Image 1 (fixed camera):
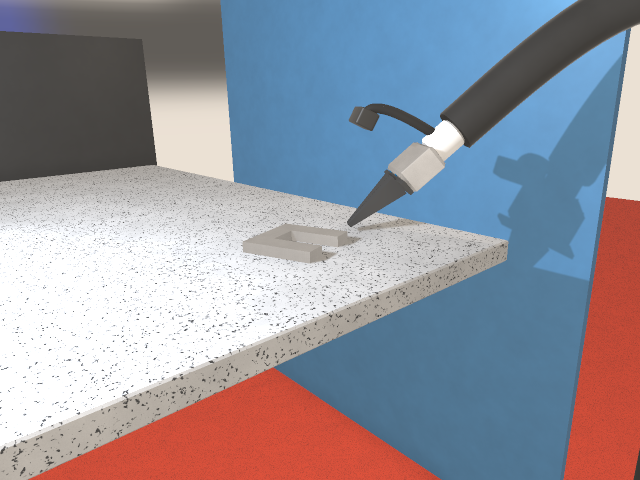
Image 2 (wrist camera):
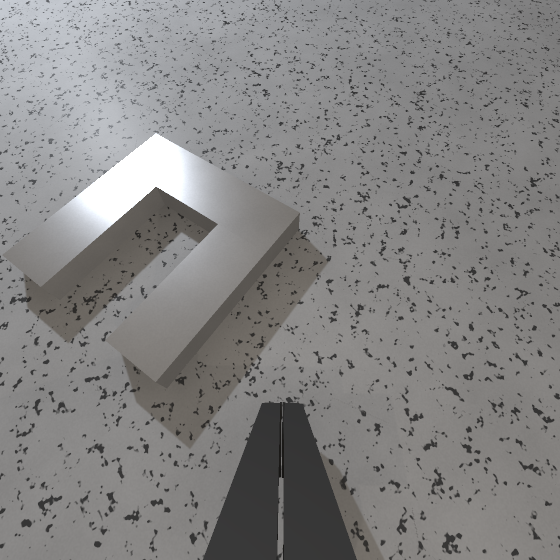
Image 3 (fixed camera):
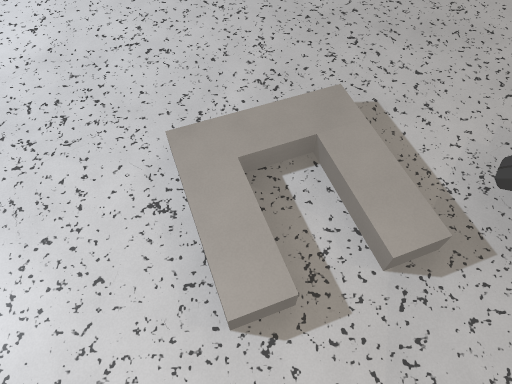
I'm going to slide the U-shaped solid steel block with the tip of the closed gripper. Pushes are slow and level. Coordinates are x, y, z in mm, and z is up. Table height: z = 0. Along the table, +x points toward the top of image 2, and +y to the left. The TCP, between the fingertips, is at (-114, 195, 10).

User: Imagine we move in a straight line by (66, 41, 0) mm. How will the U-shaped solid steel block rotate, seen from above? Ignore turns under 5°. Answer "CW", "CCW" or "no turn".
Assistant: no turn

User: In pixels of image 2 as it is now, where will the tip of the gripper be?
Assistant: (194, 260)

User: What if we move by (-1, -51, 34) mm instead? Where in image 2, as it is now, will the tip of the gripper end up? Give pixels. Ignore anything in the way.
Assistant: (457, 397)

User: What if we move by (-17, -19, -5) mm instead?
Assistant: (332, 456)

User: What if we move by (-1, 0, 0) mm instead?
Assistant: (282, 410)
